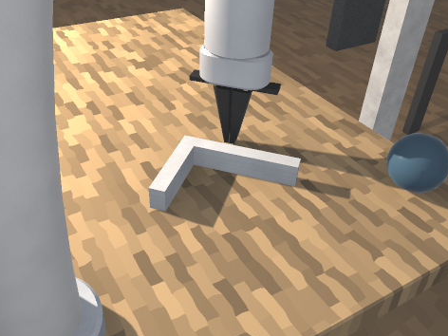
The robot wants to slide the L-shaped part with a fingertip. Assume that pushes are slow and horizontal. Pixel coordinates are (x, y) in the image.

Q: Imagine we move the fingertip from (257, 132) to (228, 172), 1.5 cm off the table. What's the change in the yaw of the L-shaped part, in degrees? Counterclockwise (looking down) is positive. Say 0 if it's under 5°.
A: -20
